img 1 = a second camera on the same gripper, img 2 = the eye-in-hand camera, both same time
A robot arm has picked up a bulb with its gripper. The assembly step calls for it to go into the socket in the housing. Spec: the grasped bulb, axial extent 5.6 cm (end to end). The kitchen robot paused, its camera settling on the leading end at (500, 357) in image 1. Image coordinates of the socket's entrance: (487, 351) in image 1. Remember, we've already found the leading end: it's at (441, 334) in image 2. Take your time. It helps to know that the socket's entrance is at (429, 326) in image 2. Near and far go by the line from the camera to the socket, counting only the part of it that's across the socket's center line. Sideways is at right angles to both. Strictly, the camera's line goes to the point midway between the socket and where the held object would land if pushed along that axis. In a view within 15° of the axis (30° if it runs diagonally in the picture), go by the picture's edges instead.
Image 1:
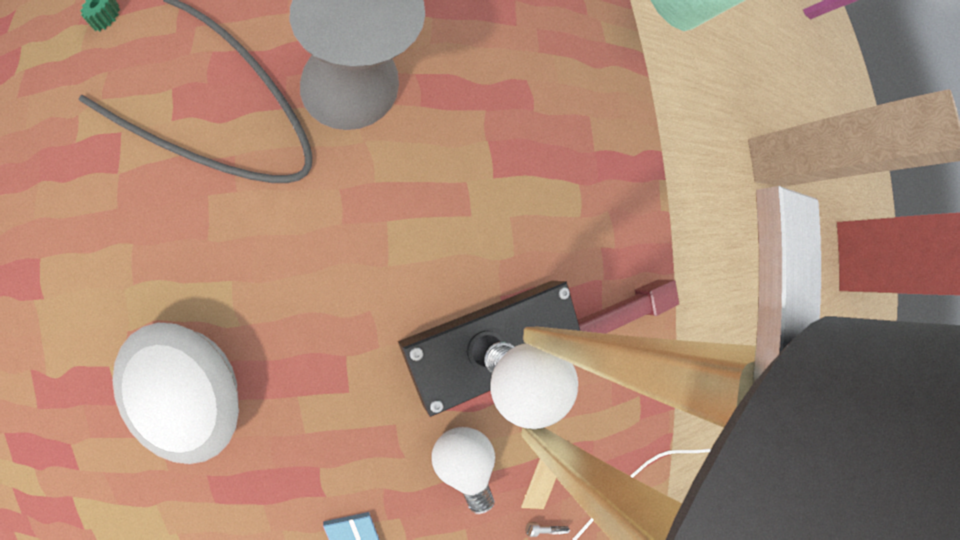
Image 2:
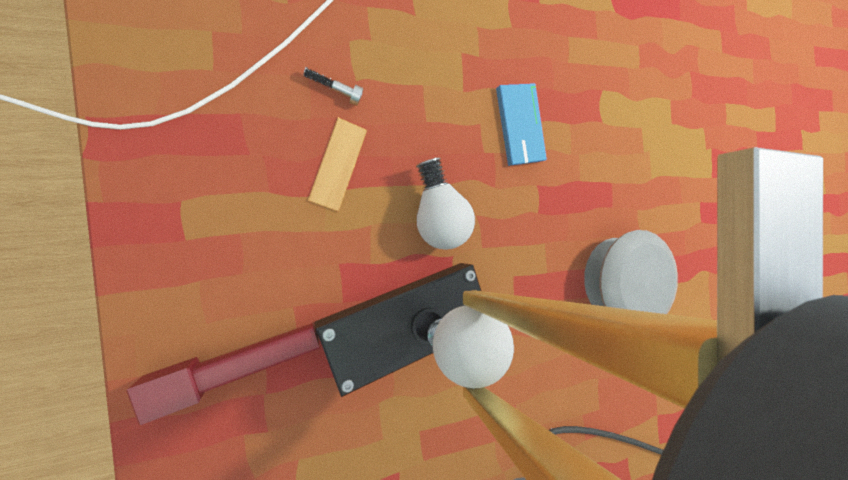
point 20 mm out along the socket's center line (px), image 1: (501, 358)
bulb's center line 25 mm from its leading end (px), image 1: (521, 374)
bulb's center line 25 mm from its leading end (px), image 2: (460, 340)
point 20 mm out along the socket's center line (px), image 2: (442, 334)
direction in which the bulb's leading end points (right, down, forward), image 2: [-0.33, 0.11, 0.94]
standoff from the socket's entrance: 18.0 mm
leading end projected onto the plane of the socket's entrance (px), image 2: (429, 326)
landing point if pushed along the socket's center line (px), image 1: (487, 350)

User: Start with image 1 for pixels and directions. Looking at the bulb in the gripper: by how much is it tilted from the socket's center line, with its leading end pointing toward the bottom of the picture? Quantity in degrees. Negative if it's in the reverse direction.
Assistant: -6

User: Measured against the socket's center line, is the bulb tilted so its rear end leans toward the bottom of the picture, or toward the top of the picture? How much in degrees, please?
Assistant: 6° down
